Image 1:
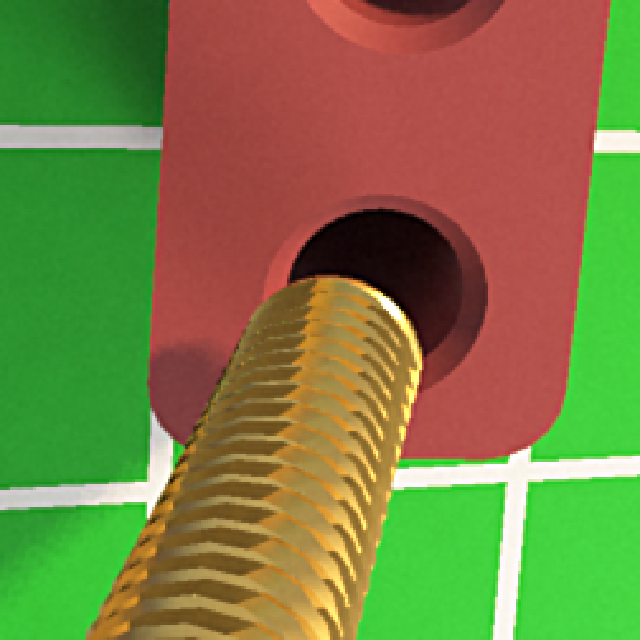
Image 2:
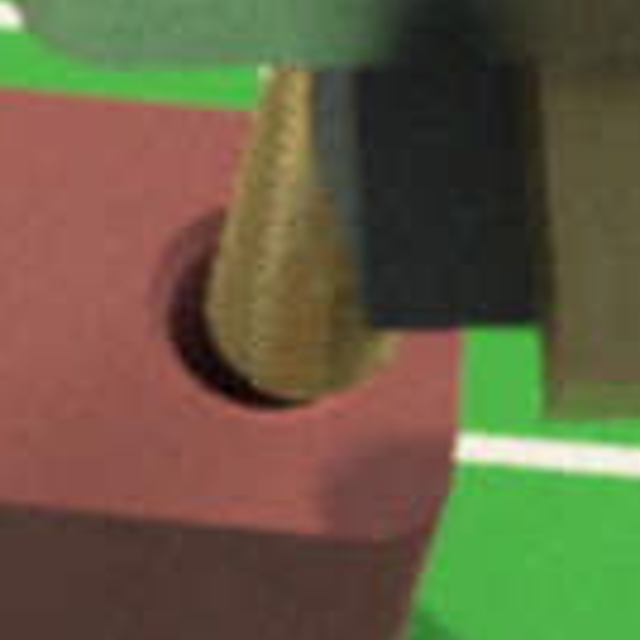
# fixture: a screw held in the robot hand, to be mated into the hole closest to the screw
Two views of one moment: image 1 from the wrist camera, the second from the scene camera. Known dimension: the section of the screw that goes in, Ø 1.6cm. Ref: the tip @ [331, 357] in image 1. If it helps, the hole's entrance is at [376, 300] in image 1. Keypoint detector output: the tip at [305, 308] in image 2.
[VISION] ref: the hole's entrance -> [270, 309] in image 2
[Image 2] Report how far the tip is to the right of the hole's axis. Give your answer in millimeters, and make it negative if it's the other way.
2.7

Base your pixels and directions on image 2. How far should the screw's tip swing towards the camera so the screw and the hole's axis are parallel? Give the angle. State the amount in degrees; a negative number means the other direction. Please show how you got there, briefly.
If it were straight, the screw would be seen about 31° from end-on
It's seen about 21° from end-on
Its back end leans 31 - 21 = 10° nearer to the camera, so its tip points further from the camera
So: 10

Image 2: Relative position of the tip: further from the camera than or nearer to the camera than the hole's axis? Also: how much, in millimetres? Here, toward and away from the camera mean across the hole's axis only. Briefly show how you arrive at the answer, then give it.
Image 2: tip at [305, 308], hole at [270, 309]
Image 1: tip at [331, 357], hole at [376, 300]
Let g be the gap along the axis, d the offset away from image 2's camera, and s the offset to the right in image 2
s ≈ 2.7 mm
In image 2 it looks 0.7 mm out along the axis: 0.51 g + 0.86 d - 0.01 s = 0.7
In image 1 it looks -4.3 mm across the axis (right is positive): 0.95 d - 0.31 s = -4.3
Solving: g = 7.6 mm, d = -3.6 mm
So: 3.6 mm nearer
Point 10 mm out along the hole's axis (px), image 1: [381, 347]
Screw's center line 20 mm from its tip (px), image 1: [288, 472]
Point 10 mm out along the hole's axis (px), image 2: [284, 245]
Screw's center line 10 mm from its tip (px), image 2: [320, 263]
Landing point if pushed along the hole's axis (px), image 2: [293, 356]
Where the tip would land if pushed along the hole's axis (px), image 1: [330, 321]
